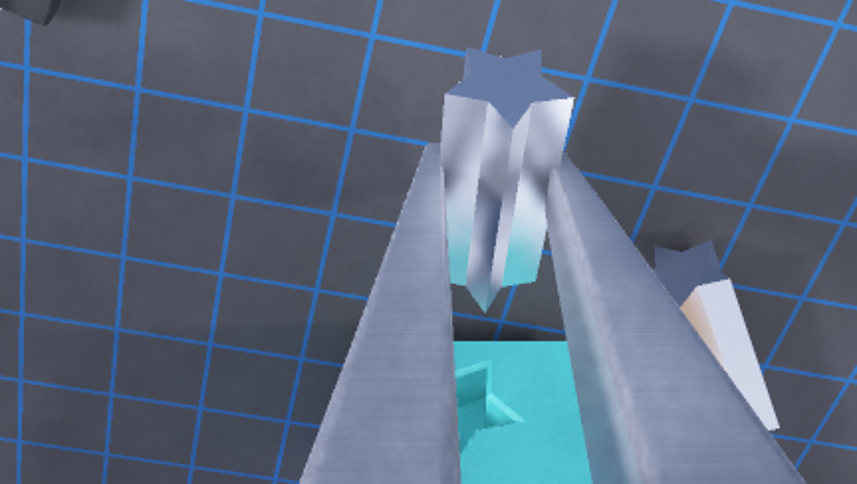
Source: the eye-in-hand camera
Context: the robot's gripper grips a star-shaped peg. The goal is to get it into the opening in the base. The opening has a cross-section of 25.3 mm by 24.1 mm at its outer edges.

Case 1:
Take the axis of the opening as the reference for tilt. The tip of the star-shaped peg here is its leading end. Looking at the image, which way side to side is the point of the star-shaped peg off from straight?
Left

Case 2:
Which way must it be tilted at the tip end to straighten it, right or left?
right

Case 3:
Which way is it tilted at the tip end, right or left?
left

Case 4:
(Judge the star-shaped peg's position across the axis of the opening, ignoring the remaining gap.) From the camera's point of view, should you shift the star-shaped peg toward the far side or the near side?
The near side

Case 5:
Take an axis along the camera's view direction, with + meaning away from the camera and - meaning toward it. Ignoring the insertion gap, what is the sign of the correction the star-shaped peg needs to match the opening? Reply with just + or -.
-

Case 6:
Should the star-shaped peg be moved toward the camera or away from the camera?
toward the camera

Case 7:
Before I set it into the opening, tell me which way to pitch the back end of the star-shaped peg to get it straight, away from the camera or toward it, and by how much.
Away from the camera by 13°

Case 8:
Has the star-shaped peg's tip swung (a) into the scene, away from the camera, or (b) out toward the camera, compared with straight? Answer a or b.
a

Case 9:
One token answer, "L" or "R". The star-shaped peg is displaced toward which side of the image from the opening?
R
